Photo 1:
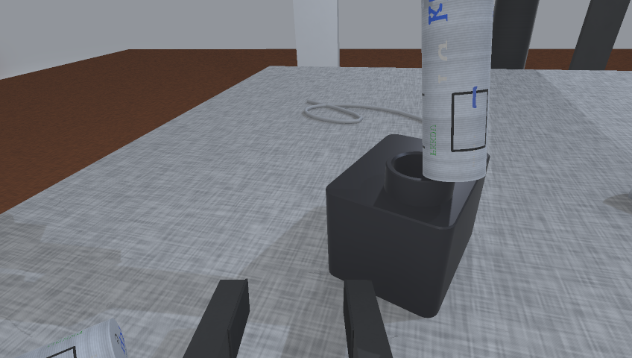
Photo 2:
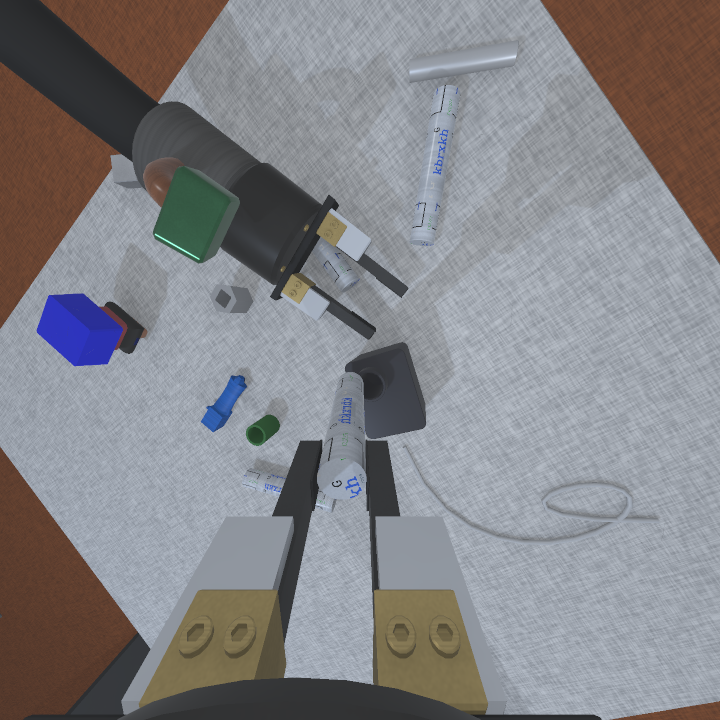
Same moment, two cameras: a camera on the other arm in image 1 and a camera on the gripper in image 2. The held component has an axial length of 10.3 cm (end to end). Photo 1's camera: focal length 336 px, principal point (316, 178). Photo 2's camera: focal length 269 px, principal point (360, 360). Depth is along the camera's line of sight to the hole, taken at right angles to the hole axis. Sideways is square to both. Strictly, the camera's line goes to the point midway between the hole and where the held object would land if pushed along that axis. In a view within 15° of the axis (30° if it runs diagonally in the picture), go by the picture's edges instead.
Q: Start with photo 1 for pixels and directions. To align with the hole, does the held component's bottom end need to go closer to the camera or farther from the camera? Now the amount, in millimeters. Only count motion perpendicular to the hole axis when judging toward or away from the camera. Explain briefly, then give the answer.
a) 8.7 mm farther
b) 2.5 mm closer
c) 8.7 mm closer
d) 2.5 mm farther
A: Photo 1: leading end at (453, 173), hole at (420, 164)
Photo 2: leading end at (350, 384), hole at (369, 386)
Let g be the gap along the axis, d the offset away from photo 1's camera, and s the offset to the right in photo 1
s ≈ 11.2 mm
In photo 1 it looks -2.0 mm out along the axis: 0.89 g + 0.45 d - 0.02 s = -2.0
In photo 2 it looks -12.6 mm across the axis (right is positive): 0.91 d - 0.42 s = -12.6
Solving: g = 2.4 mm, d = -8.7 mm
So: a
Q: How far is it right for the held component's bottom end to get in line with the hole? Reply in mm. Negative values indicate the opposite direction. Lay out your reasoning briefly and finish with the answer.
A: Leading end at (453, 173), hole at (420, 164)
Gap along the axis ≈ 2.5 mm
Pushed straight in, it lands at (452, 179)
Its miss has a component of 33.1 px right
Scale that way ≈ 2.96 px/mm
Offset = 33.1 / 2.96 = 11.2 mm
So: -11.2
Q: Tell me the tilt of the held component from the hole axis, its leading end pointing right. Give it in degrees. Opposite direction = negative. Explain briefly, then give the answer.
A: Leading end at (453, 173)
50 mm back along its center line: (456, 11)
If it were straight, that would be at (483, 7)
The difference has a component of 25.6 px left
At about 3.87 px/mm, that's 25.6 / 3.87 = 6.6 mm
Its rear end leans asin(6.6 / 50) = 8° that way, so its leading end points right
So: 8
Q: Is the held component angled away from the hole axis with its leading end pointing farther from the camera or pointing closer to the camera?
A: Closer
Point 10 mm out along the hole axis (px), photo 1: (423, 139)
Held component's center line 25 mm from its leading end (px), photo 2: (349, 397)
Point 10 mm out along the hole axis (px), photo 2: (366, 389)
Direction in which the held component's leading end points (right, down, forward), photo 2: [0.00, -0.28, 0.96]
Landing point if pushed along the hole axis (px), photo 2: (351, 383)
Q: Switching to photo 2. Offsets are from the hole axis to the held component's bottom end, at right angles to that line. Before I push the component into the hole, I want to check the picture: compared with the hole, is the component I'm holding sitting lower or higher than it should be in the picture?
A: higher
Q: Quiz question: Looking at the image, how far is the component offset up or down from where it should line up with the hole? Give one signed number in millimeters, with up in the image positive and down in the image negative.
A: +1.5 mm
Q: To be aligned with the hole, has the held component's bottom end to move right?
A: Yes
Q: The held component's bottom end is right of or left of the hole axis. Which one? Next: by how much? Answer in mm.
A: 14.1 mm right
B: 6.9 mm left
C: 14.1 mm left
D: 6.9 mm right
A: C
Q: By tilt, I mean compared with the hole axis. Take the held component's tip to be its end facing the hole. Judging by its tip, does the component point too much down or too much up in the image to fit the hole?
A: up
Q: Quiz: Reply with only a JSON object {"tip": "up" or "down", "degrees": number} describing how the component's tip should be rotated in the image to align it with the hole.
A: {"tip": "down", "degrees": 6}
